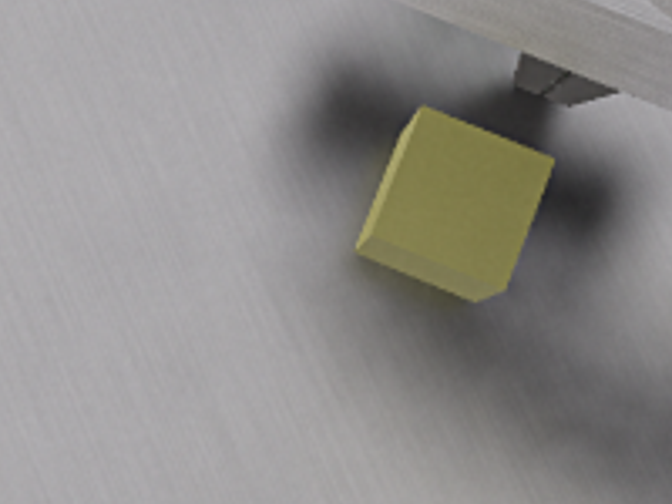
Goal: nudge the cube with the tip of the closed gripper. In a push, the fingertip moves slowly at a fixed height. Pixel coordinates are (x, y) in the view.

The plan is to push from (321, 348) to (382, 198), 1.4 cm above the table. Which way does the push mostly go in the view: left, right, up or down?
up

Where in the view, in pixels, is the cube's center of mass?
(450, 207)

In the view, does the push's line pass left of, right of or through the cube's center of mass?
Left of it

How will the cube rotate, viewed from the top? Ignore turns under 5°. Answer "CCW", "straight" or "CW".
CW
